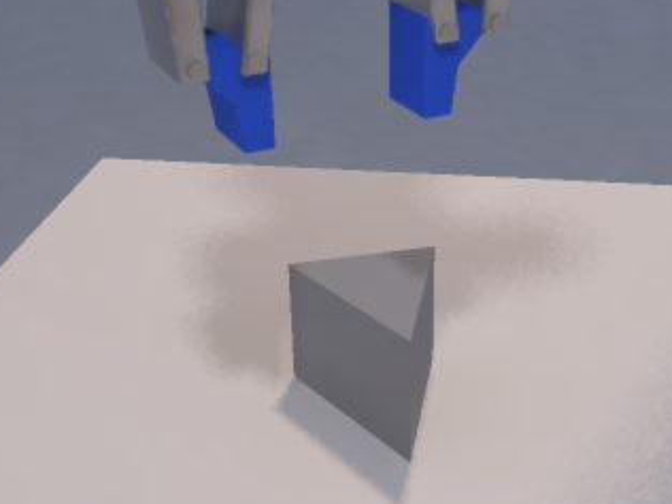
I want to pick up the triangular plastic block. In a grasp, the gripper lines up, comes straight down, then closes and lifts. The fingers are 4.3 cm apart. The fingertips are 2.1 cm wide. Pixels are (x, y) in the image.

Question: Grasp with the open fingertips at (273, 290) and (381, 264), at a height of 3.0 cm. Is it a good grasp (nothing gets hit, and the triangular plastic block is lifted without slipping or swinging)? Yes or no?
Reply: No
